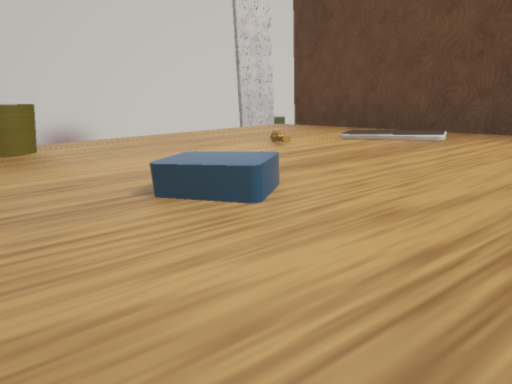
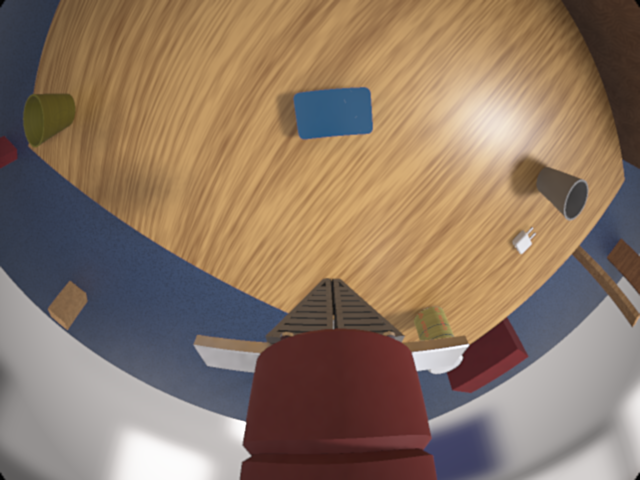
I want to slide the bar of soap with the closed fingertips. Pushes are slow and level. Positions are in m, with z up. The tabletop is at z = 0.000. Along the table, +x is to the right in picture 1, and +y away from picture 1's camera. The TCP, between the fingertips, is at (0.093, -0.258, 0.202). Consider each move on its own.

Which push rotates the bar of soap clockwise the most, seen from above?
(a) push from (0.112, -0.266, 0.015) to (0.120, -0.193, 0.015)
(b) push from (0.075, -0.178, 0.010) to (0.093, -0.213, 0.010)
(a)

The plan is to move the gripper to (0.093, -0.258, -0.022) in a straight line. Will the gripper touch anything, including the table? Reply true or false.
true

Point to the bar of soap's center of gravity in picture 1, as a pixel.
(217, 173)

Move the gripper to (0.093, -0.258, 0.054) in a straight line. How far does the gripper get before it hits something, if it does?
All the way

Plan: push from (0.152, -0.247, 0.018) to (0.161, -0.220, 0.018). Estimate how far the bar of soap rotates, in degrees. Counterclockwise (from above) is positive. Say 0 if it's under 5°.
15

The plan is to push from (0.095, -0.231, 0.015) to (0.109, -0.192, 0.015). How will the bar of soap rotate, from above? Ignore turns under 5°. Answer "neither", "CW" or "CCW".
CW

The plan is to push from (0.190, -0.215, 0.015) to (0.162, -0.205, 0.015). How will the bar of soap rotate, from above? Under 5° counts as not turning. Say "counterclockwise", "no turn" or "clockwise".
no turn

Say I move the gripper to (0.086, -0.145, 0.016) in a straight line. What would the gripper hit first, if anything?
Nothing

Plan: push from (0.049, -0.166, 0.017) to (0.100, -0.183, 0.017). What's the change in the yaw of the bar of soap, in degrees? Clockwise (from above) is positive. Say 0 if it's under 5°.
0
